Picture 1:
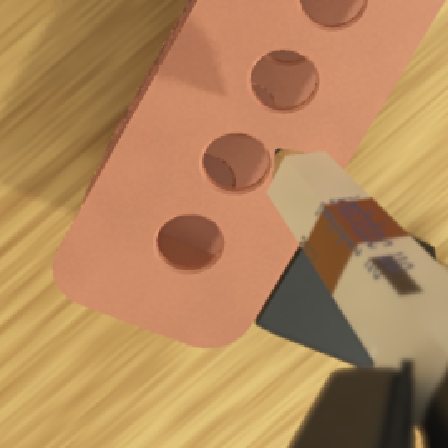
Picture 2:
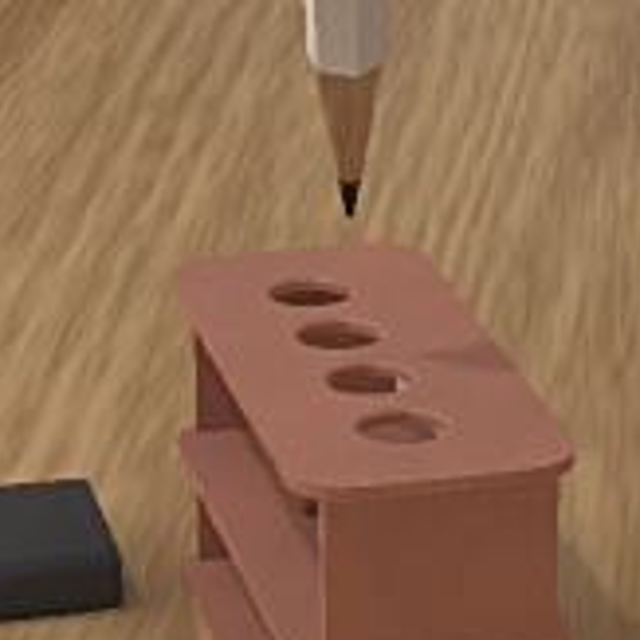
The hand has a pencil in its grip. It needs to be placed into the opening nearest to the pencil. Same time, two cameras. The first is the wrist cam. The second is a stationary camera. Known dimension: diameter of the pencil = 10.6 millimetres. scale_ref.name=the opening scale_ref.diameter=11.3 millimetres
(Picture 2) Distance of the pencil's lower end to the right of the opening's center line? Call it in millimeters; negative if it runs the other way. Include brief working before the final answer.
Leading end at x=349, y=215, opening at x=370, y=378
Gap along the axis ≈ 21.0 mm
Pushed straight in, it lands at x=350, y=370
Its miss has a component of 19.3 px to the left
Scale that way ≈ 7.67 px/mm
Offset = 19.3 / 7.67 = 2.5 mm
Answer: -2.5
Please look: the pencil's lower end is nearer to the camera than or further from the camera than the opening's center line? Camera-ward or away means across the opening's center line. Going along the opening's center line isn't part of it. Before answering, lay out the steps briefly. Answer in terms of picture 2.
Picture 2: leading end at x=349, y=215, opening at x=370, y=378
Picture 1: leading end at x=278, y=151, opening at x=283, y=81
Let g be the gap along the axis, d the offset away from picture 2's camera, and s the offset to the right in picture 2
s ≈ -2.5 mm
In picture 2 it looks 20.7 mm out along the axis: 0.94 g + 0.35 d = 20.7
In picture 1 it looks 11.0 mm out along the axis: 0.36 g + 0.76 d - 0.55 s = 11.0
Solving: g = 21.0 mm, d = 2.7 mm
Answer: further
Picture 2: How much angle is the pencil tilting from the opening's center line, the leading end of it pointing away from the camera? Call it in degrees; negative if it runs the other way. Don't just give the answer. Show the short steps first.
If it were straight, the pencil would be seen about 72° from end-on
It's seen about 55° from end-on
Its rear end leans 72 - 55 = 17° nearer to the camera, so its leading end points further from the camera
Answer: +17
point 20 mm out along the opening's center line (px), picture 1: x=278, y=127
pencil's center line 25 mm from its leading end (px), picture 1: x=308, y=189
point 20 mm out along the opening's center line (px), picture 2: x=369, y=229
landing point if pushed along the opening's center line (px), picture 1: x=283, y=101
